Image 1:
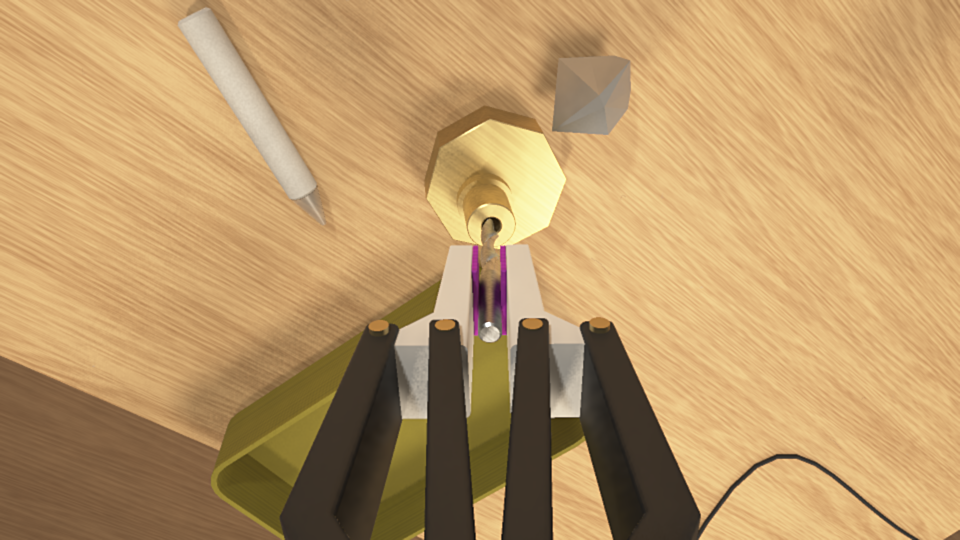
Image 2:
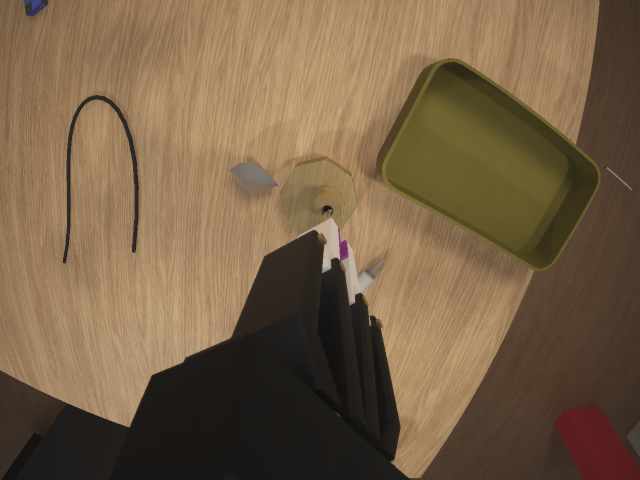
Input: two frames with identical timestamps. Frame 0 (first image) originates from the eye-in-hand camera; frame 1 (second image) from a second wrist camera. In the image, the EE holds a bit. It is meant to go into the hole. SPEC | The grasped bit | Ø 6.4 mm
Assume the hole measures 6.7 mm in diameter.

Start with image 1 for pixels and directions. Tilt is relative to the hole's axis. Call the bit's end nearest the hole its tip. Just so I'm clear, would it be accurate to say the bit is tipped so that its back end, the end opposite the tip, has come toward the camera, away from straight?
Yes

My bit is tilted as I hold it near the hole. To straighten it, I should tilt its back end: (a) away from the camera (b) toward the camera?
a

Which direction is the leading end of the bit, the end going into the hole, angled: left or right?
right

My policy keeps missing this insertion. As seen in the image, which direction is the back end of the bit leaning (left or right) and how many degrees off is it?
Left, 6.1 degrees

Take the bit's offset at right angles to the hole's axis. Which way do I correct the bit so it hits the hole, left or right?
right

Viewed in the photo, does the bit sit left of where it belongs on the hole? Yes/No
Yes
